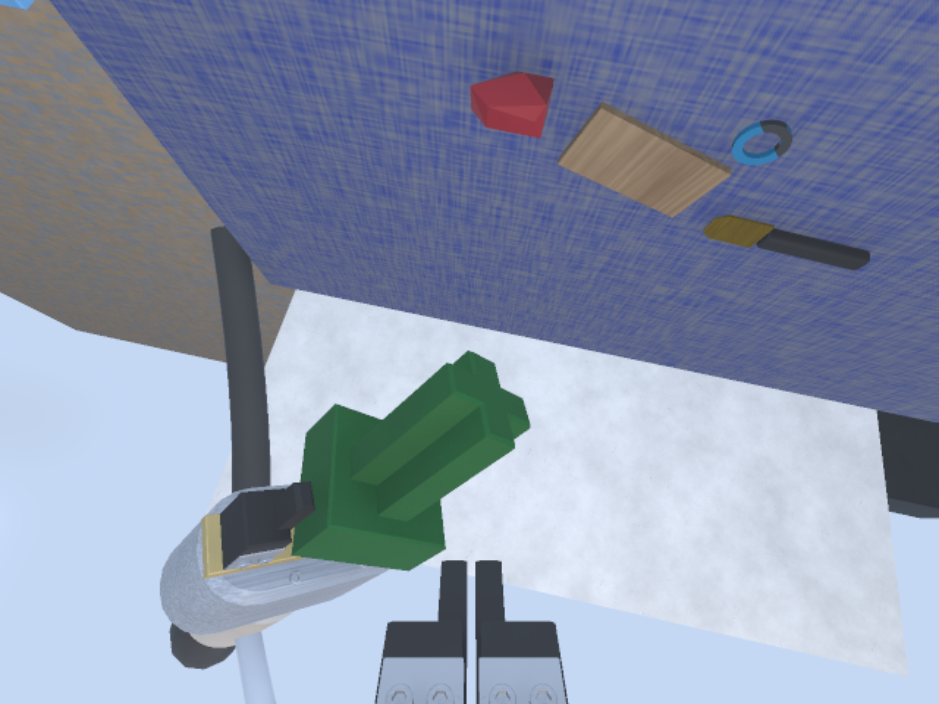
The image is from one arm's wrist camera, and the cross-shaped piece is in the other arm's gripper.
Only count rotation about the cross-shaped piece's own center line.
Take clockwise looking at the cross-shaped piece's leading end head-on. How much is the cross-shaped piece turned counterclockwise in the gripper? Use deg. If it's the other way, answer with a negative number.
-16
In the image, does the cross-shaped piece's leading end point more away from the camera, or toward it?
toward
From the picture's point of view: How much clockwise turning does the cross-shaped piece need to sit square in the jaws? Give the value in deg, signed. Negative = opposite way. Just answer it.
-16
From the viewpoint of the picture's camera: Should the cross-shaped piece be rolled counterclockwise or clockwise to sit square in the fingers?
counterclockwise
